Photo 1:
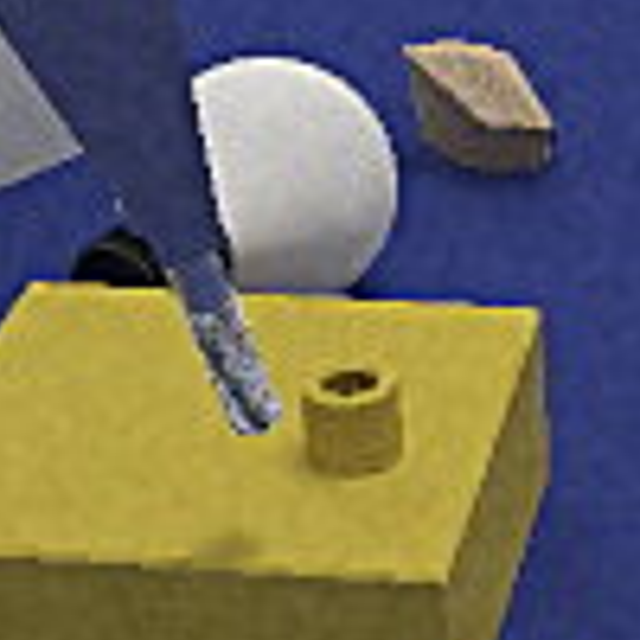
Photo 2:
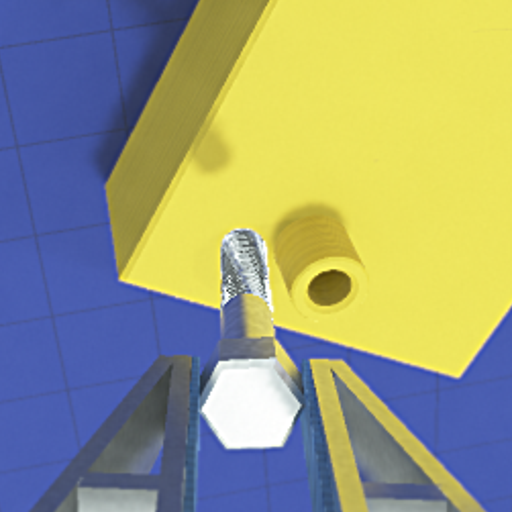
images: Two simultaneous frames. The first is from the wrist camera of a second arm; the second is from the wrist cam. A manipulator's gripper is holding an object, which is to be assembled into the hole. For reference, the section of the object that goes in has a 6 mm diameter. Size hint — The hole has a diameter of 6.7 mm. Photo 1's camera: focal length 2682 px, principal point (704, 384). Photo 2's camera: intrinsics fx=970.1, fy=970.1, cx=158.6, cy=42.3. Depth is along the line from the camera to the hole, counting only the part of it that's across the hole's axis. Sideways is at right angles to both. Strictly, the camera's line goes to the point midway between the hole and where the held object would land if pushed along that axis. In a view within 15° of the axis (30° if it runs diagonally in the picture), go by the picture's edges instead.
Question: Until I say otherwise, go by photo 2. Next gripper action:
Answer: Swing the object's rear end 6° right and 17° away from the camera, pivoting on its leading end. Shift the object 9.1 mm right and 17.5 mm away from the camera. Then slide it straight in.
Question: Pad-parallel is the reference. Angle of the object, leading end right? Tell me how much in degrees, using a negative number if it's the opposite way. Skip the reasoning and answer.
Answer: 0
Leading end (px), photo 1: (256, 418)
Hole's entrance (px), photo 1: (348, 378)
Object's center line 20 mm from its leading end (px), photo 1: (203, 291)
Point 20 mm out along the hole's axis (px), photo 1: (336, 228)
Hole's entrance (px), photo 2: (331, 291)
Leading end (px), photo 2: (243, 247)
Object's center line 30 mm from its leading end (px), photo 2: (249, 368)
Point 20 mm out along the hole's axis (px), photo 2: (377, 395)
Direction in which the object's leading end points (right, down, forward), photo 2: [0.06, -0.21, 0.98]
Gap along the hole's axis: 5.2 mm
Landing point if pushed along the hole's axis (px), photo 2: (235, 224)
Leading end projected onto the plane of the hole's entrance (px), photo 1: (260, 458)
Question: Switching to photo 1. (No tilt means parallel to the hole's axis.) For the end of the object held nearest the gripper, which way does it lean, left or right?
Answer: left
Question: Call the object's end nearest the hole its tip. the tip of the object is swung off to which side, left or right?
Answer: right
